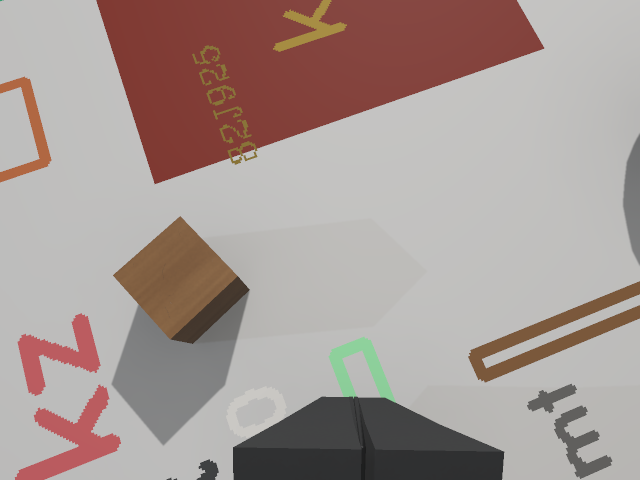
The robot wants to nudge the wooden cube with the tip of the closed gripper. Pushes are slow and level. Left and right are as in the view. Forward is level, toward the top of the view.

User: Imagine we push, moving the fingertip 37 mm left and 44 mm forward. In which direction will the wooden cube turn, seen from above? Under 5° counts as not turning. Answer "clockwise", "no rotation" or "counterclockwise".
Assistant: counterclockwise
